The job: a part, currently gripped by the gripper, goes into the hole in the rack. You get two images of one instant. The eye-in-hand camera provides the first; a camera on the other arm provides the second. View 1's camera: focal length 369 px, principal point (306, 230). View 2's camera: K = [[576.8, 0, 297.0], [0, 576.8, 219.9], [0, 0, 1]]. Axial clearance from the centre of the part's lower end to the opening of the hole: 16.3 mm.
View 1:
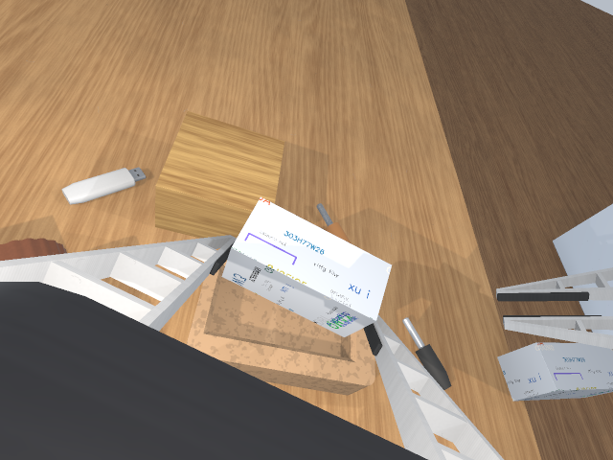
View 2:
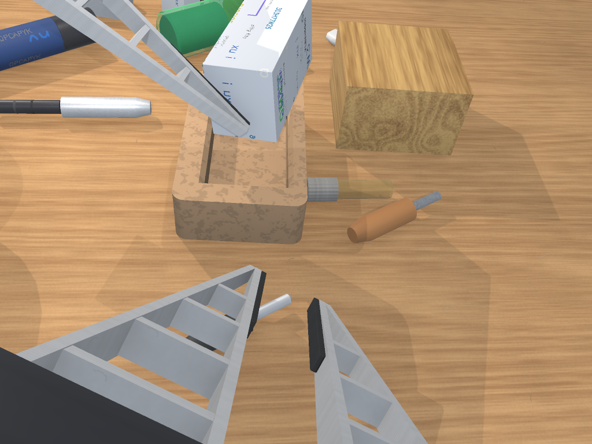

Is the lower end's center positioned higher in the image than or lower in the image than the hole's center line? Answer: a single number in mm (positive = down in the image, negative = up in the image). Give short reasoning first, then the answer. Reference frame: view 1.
Lower end at (294, 282), hole at (287, 310)
Gap along the axis ≈ 16.3 mm
Pushed straight in, it lands at (284, 297)
Its miss has a component of 12.2 px up in the image
Scale that way ≈ 1.99 px/mm
Offset = 12.2 / 1.99 = 6.1 mm
So: -6.1
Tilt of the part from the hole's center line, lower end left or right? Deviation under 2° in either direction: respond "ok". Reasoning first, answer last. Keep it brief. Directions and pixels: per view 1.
Lower end at (294, 282)
20 mm back along its center line: (308, 266)
If it were straight, that would be at (309, 261)
The difference has a component of 0.9 px left
At about 2.41 px/mm, that's 0.9 / 2.41 = 0.4 mm
Its tail end leans asin(0.4 / 20) = 1° that way, so its lower end points right
So: ok
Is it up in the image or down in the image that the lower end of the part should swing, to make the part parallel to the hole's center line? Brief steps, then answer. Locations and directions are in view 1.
Lower end at (294, 282)
20 mm back along its center line: (308, 266)
If it were straight, that would be at (309, 261)
The difference has a component of 5.1 px down in the image
At about 2.2 px/mm, that's 5.1 / 2.2 = 2.3 mm
Its tail end leans asin(2.3 / 20) = 7° that way, so its lower end points up in the image
So: down
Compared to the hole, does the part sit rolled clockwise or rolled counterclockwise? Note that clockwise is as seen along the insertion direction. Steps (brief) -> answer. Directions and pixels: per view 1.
Across its lower end, its midline runs from (235, 252) to (352, 312)
Matched to the hole, that would run from (229, 267) to (355, 296)
So it's rolled about 15° clockwise
So: clockwise
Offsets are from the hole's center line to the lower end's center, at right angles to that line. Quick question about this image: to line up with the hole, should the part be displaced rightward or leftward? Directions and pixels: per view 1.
It should be displaced rightward.
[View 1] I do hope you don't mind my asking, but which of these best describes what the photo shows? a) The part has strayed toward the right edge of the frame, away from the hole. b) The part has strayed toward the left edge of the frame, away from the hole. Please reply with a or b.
b
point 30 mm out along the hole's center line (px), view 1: (308, 282)
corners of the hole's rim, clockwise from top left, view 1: (225, 264), (352, 293), (352, 357), (209, 330)
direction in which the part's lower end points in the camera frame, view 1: [-0.30, 0.44, 0.84]
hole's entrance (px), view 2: (250, 128)
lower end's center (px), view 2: (266, 93)
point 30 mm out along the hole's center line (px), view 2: (252, 66)
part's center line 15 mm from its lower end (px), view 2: (263, 61)
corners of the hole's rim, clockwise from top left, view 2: (217, 81), (288, 85), (288, 184), (204, 179)
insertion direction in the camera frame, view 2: [-0.09, 0.68, 0.73]
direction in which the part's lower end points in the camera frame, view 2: [0.03, 0.68, 0.73]
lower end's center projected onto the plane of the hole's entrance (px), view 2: (264, 125)
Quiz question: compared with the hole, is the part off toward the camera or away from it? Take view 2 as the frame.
Away from it
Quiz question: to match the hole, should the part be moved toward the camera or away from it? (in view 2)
Toward it
